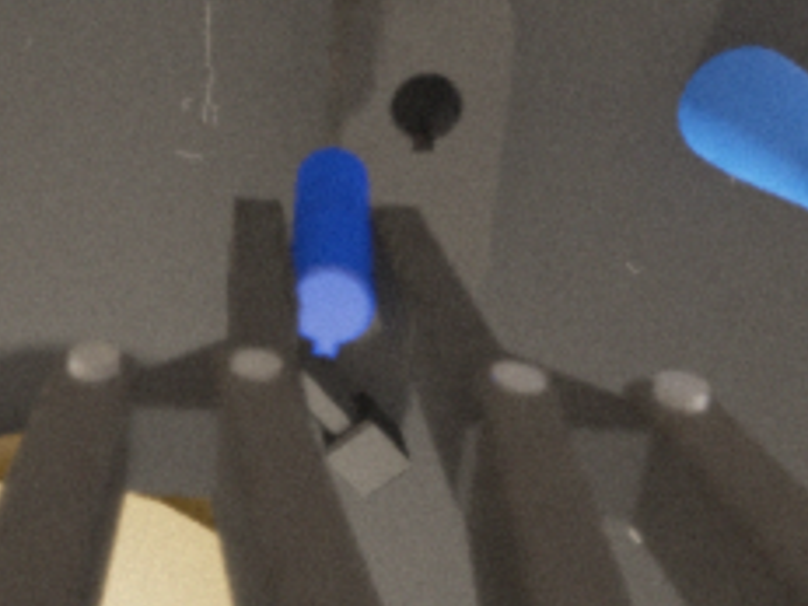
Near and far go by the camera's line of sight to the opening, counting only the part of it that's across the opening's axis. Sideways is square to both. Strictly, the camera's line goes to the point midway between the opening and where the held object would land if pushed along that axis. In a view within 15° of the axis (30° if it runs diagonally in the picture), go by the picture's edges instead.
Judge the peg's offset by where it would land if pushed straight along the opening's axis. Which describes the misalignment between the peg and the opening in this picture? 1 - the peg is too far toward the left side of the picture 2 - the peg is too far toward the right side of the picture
1

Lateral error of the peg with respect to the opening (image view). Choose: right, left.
Left

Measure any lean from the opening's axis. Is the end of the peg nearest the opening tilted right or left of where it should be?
right
